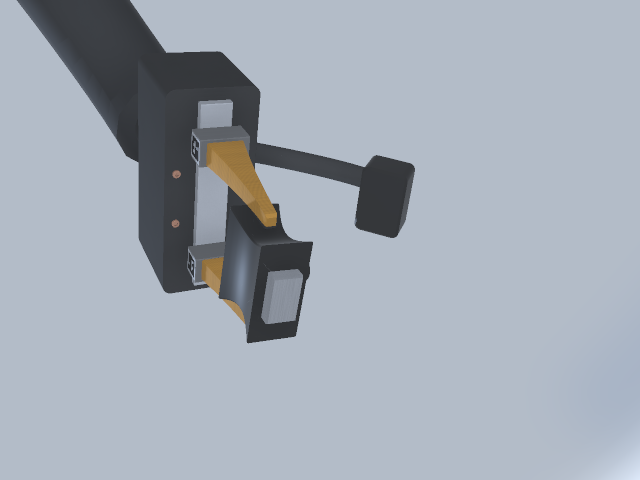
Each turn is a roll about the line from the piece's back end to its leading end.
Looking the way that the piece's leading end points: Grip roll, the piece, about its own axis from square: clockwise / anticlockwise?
anticlockwise
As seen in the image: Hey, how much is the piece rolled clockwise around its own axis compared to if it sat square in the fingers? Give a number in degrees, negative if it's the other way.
4
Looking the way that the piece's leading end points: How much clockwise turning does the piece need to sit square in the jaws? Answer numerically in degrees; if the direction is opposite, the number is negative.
4
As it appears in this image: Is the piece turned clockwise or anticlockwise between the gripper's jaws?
clockwise
